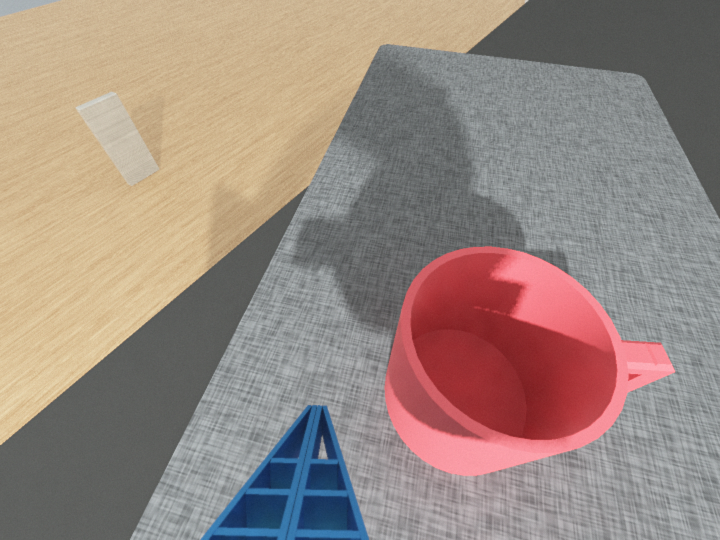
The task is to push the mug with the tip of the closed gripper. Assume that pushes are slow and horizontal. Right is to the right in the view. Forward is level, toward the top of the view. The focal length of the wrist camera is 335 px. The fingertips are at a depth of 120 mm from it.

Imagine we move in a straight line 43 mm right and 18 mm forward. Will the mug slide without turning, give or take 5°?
Yes.

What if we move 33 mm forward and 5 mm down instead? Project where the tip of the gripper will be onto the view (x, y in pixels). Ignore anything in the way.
[324, 339]

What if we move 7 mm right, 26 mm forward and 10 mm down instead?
[339, 361]

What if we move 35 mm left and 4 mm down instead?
[222, 422]

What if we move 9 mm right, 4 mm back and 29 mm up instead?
[340, 411]

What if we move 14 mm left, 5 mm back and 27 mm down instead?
[288, 445]

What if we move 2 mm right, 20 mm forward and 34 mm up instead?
[320, 328]

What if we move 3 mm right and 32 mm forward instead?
[331, 336]
